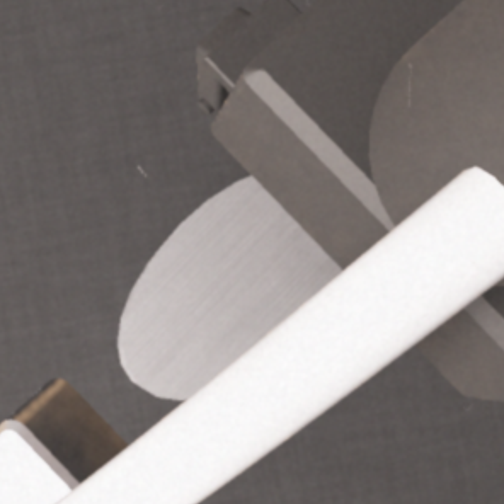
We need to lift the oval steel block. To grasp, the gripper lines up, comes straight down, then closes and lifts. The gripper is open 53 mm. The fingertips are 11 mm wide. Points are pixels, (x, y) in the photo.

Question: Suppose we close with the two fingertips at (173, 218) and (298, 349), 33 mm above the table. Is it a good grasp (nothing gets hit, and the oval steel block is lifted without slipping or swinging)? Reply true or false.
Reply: true
